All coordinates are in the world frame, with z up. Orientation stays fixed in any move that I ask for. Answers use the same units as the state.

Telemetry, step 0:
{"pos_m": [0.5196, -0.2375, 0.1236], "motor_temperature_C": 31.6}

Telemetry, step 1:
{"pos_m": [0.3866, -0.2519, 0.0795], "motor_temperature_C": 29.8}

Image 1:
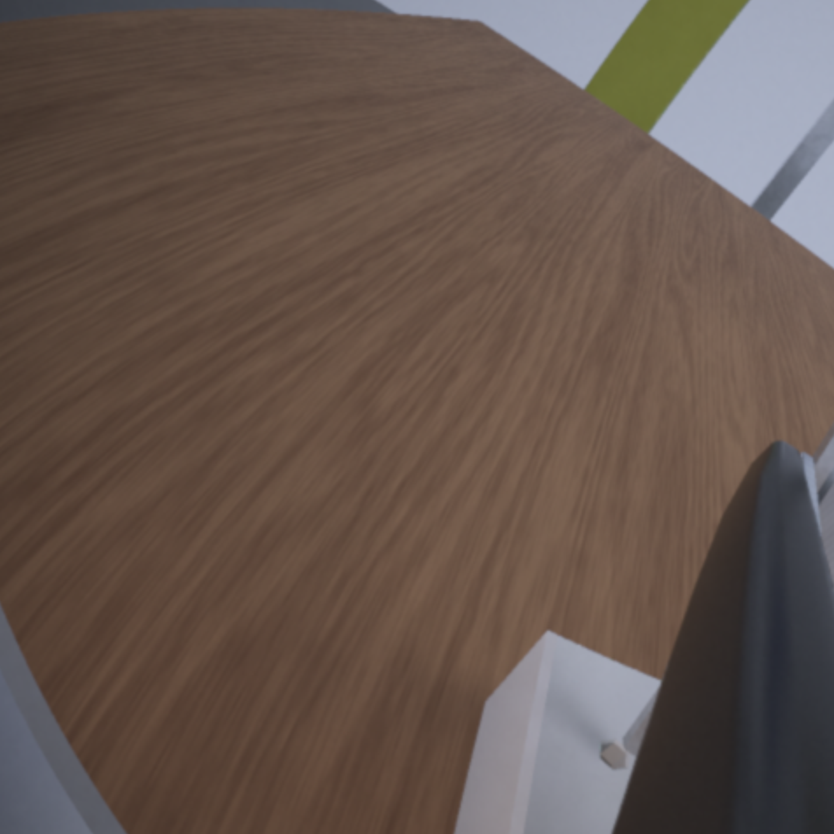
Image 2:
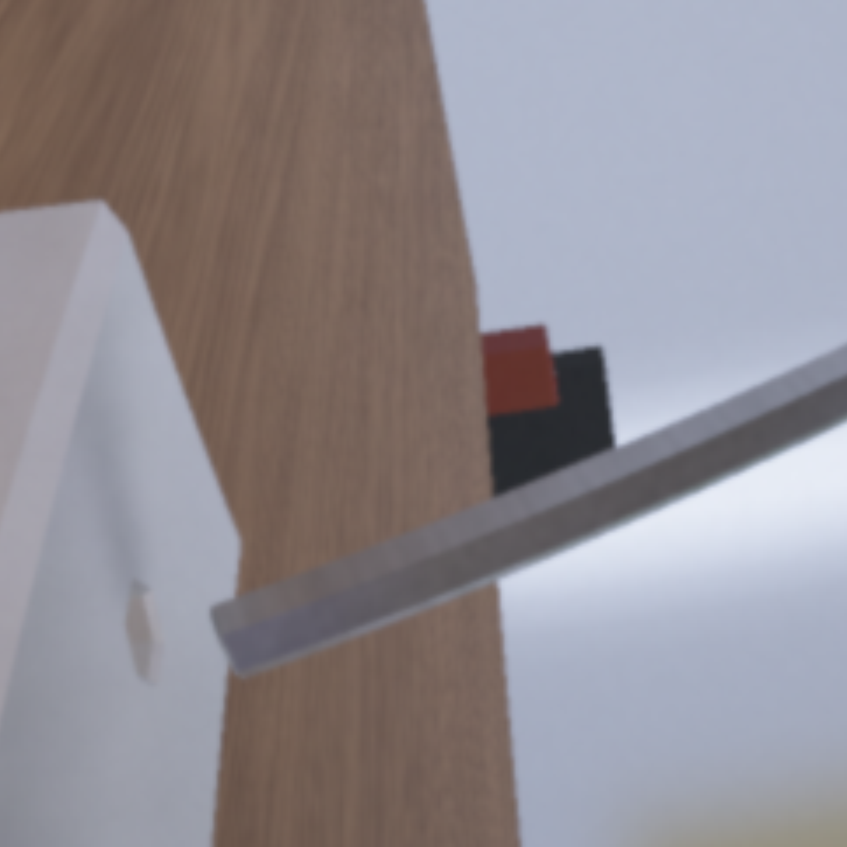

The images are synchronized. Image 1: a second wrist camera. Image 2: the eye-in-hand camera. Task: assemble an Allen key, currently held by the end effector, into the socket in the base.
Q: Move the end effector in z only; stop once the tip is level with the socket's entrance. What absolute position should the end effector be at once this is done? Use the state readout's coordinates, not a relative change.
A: [0.3866, -0.2519, 0.0756]
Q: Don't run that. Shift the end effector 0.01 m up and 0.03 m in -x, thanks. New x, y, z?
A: [0.3566, -0.2519, 0.0895]
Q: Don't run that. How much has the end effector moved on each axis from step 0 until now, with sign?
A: [-0.1330, -0.0144, -0.0441]
